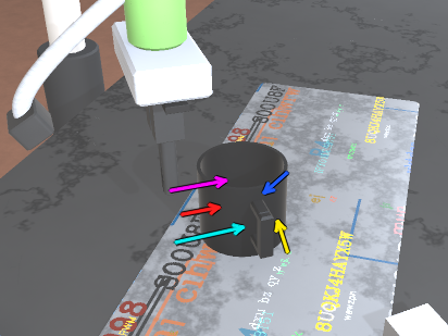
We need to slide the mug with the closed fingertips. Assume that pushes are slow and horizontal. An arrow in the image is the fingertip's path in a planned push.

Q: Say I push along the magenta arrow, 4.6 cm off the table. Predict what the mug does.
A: It slides, and turns clockwise by about 20° (seen from above).
